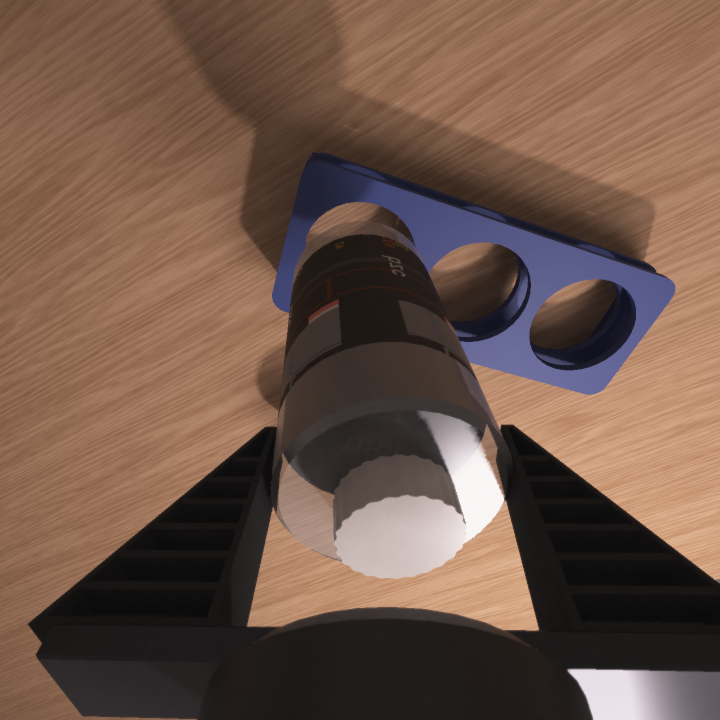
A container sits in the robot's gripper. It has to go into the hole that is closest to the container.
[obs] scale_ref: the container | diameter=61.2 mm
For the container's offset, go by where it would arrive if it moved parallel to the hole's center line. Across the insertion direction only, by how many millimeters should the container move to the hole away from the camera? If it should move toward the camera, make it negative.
+5.5 mm
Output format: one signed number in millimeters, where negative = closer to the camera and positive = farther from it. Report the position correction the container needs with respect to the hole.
5.5
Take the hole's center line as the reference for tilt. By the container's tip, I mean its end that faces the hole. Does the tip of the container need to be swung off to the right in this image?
Yes.
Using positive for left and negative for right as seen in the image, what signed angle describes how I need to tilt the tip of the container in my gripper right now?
-3.2°
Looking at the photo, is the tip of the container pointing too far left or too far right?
It's pointing too far left.
